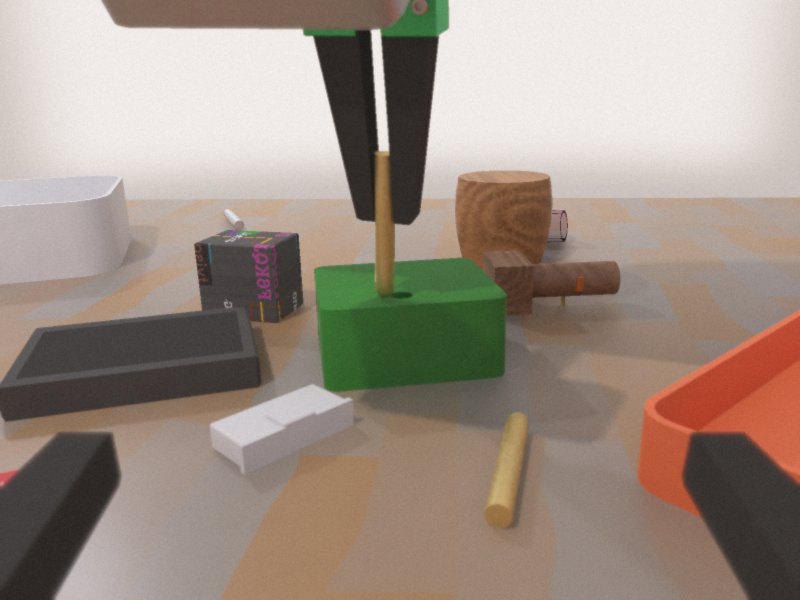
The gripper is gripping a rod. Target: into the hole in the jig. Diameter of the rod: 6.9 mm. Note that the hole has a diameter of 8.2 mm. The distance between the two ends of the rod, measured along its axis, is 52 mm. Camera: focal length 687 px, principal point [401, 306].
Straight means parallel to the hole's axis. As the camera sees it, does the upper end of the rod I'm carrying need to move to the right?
No

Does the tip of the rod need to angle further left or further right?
Further right

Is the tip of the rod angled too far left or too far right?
Too far left

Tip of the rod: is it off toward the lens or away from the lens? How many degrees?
Away from the lens, 7°

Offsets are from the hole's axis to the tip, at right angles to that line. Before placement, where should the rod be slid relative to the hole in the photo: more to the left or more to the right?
It should be slid more to the right.
